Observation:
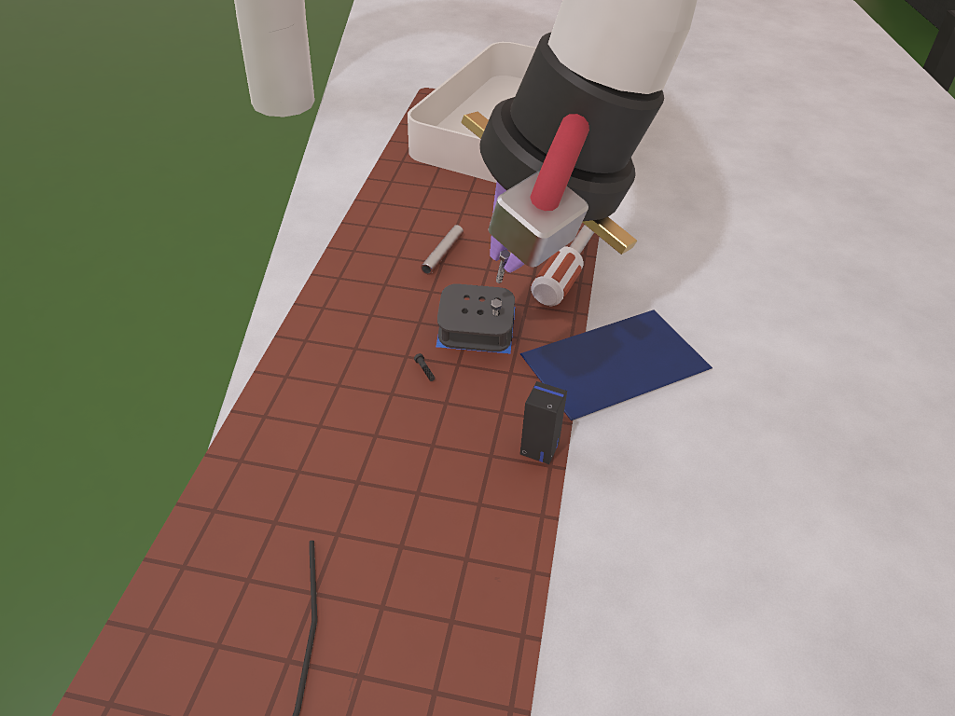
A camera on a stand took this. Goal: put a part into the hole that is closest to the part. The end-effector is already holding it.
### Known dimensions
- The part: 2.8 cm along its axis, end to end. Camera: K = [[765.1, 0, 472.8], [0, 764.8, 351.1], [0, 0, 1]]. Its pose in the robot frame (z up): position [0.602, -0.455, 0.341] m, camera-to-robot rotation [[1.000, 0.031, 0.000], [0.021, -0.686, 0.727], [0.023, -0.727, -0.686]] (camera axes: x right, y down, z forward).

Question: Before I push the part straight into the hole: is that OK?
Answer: No. Swing the part's back end 7° to the left and 5° further from the camera, pivoting on its tip. Then slide it straight in.
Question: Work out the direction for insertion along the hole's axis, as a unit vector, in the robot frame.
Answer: [0.02, 0.21, -0.98]
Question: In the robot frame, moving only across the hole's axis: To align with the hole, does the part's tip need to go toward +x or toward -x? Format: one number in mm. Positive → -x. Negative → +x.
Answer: 0.4
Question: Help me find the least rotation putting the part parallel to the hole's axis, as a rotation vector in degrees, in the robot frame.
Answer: [-5, -6, -1]
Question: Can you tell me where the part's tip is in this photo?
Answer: [499, 280]
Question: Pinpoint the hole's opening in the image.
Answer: [497, 300]
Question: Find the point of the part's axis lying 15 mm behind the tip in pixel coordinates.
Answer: [502, 267]
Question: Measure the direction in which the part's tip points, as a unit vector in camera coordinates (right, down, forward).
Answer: [-0.11, 0.48, 0.87]
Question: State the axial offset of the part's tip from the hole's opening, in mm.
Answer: 19.2
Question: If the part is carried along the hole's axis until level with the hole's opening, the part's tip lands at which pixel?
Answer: [498, 299]
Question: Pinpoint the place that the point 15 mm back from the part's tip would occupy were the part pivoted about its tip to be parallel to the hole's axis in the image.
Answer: [499, 265]
